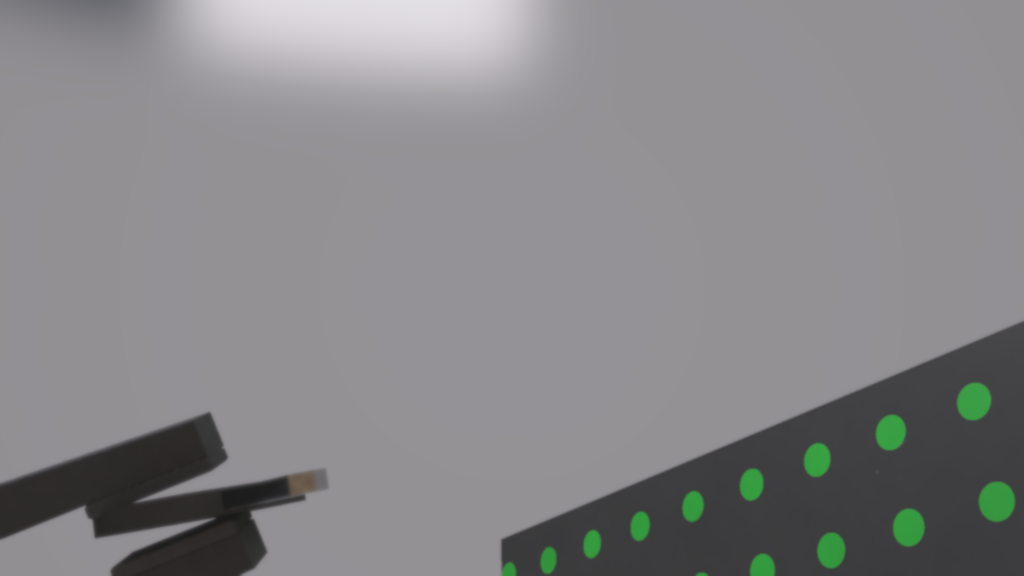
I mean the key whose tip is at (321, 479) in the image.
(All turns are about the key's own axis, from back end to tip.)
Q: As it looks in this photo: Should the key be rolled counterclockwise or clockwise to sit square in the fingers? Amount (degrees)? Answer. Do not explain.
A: counterclockwise, 16 degrees

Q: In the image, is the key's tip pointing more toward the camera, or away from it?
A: toward

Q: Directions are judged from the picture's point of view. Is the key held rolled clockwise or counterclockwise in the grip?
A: clockwise

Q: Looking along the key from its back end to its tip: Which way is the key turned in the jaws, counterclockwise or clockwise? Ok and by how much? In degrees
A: counterclockwise, 16 degrees

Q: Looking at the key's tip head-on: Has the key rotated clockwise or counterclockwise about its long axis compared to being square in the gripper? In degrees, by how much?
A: clockwise, 16 degrees
